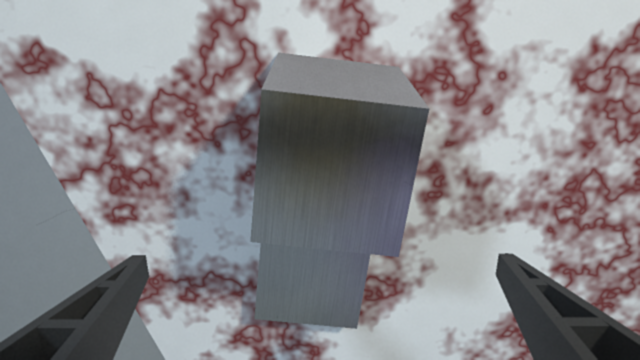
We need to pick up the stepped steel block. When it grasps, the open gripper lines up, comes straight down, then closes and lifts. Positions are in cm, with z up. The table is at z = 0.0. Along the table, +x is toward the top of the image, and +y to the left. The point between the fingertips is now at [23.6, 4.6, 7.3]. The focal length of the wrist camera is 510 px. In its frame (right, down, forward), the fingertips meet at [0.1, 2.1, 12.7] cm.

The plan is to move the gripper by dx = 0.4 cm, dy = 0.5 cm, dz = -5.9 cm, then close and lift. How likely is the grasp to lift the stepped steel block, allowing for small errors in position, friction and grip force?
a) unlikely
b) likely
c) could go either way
b
